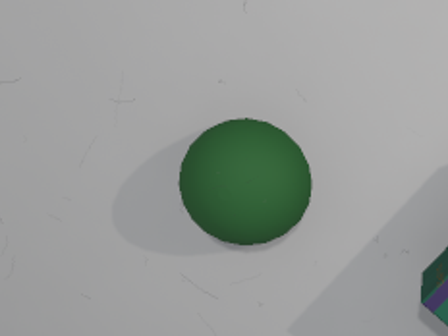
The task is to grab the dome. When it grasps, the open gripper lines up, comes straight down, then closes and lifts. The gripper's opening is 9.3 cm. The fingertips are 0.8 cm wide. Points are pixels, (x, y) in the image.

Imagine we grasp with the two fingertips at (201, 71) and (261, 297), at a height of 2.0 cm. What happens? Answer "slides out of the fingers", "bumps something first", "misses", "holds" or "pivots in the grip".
slides out of the fingers
